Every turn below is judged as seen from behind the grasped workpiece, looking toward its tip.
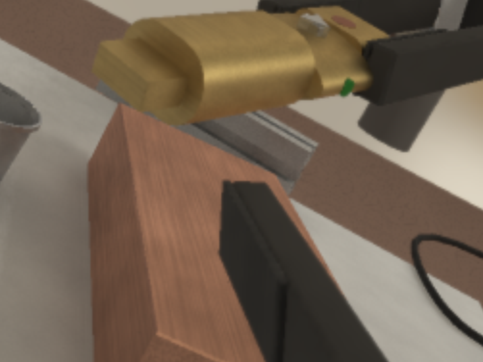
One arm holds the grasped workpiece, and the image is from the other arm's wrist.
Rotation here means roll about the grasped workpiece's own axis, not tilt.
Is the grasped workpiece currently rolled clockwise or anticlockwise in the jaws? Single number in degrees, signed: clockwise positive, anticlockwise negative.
-8
